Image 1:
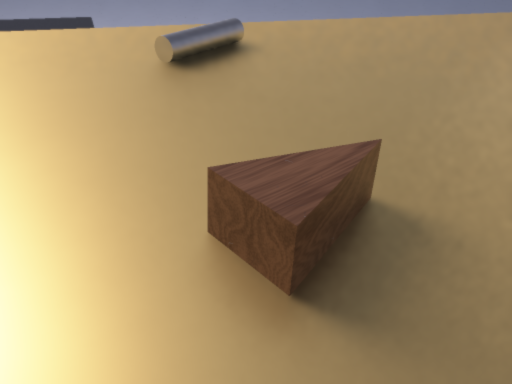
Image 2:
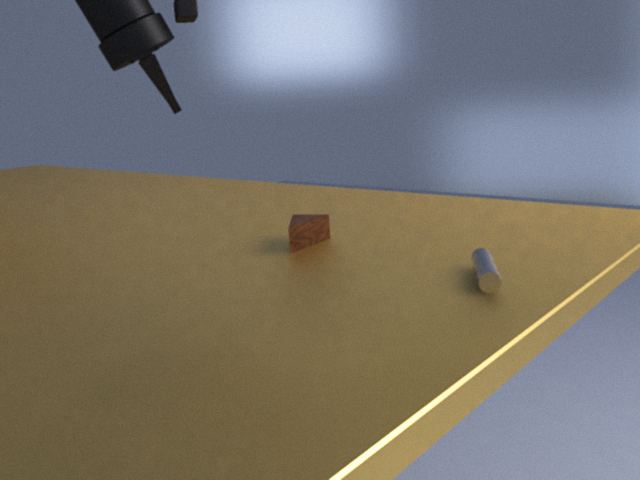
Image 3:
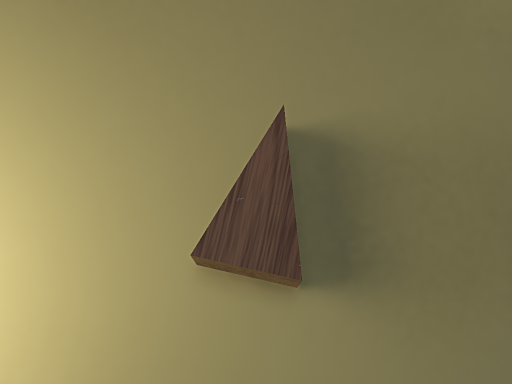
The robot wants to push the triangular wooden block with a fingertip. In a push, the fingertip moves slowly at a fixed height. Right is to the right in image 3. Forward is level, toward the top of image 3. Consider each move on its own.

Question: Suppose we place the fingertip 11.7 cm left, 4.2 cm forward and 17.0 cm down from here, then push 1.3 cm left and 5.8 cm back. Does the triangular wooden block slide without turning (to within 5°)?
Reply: Yes.

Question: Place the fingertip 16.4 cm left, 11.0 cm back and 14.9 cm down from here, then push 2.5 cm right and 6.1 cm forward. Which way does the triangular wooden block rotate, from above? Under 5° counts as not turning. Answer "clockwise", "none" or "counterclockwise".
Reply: none

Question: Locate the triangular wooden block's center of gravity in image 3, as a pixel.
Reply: (258, 218)

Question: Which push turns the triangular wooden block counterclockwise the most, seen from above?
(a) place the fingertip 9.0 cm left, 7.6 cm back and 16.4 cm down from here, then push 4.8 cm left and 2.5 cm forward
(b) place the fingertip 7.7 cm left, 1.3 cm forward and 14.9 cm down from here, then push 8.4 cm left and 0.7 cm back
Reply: (b)

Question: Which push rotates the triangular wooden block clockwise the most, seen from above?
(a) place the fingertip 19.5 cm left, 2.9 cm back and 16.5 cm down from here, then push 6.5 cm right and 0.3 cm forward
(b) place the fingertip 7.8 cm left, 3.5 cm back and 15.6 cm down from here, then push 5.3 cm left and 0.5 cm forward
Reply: (a)
